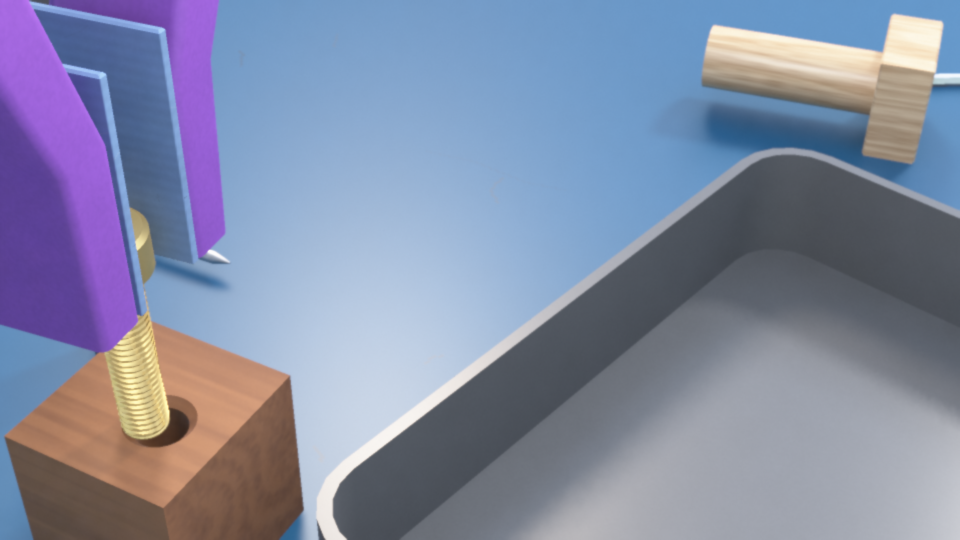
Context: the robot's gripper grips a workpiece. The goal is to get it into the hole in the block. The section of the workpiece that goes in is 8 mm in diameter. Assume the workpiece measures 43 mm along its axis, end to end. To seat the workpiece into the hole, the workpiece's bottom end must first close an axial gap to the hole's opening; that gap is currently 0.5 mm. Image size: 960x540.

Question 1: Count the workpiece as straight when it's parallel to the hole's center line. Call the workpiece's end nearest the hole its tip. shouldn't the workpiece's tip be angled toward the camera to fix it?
yes

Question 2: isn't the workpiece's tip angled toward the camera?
no

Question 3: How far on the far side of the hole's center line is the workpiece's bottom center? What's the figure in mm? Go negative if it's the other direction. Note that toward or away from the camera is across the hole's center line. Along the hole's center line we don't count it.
-0.3

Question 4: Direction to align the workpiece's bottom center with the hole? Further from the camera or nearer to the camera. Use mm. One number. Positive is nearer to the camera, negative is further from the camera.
-0.3

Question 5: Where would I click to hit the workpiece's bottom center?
(145, 422)

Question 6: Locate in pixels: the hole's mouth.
(159, 420)

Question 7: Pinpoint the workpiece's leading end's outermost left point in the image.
(122, 427)

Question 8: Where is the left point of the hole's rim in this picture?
(130, 426)

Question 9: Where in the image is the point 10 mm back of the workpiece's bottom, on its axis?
(137, 382)

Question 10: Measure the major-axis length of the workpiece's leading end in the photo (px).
48

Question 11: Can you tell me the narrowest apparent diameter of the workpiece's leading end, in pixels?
35

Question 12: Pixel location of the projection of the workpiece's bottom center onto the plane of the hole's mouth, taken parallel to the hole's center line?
(146, 424)

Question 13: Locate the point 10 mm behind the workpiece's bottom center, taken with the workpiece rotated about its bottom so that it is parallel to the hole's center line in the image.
(137, 377)

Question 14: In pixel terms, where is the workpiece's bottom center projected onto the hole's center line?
(159, 418)

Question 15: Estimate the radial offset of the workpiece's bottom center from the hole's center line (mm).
2.2
